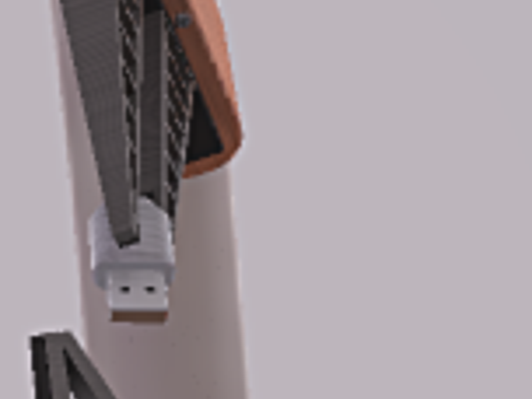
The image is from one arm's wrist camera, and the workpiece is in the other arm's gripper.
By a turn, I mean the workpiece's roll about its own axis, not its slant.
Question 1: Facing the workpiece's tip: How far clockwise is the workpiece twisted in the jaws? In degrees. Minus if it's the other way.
28
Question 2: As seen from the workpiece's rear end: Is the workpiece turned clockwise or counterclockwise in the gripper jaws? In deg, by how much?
28° counterclockwise
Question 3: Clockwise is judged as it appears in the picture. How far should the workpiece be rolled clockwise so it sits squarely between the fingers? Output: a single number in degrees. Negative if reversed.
-28
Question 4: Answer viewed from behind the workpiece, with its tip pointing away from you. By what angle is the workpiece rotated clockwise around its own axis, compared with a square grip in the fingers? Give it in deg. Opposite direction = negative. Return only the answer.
-28
